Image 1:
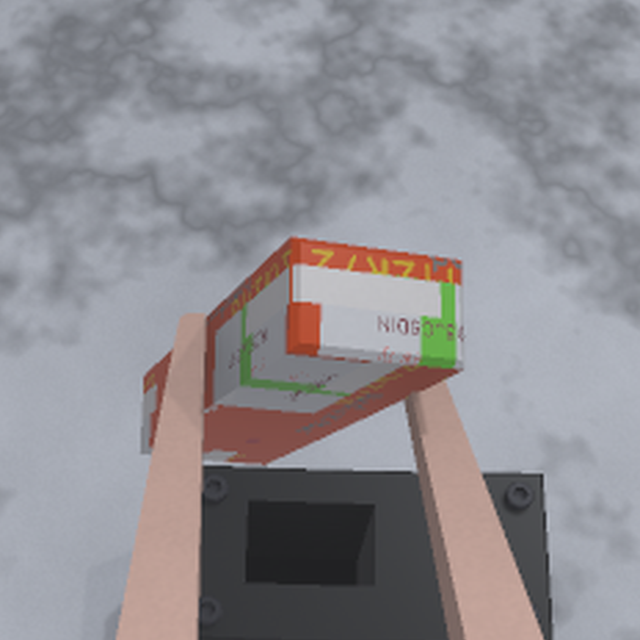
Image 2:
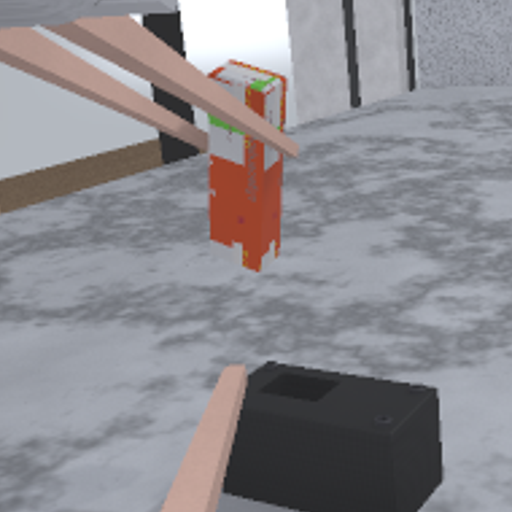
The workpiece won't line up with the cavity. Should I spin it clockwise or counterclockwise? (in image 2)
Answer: Spin it 3° clockwise.
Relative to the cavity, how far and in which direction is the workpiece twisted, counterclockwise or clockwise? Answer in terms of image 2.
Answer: It's twisted 3° counterclockwise.
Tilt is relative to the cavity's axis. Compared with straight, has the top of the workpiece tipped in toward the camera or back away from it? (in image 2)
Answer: It has tipped 21 degrees in toward the camera.
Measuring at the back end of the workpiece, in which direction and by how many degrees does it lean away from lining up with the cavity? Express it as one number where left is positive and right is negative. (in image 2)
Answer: -7°
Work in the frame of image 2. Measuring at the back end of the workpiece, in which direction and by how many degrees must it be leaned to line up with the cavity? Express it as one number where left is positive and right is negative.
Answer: +7°
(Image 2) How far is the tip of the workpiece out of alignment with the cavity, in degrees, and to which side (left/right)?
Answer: 7 degrees, left
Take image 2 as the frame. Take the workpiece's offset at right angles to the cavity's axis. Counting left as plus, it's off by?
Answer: 13.6 mm
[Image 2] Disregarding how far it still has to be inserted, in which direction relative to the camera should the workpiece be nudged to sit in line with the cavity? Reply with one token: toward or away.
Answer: toward
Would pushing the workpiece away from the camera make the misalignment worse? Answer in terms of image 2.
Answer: Yes
